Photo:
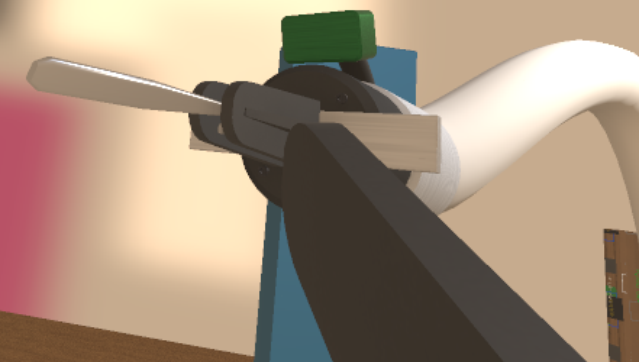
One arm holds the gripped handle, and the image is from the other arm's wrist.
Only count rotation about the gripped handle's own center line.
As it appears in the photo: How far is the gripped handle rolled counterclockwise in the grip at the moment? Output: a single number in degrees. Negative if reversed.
-28
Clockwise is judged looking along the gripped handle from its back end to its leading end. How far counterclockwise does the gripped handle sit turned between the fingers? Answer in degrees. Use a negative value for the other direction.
+28
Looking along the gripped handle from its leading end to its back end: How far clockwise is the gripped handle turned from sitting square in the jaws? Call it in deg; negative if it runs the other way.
+28
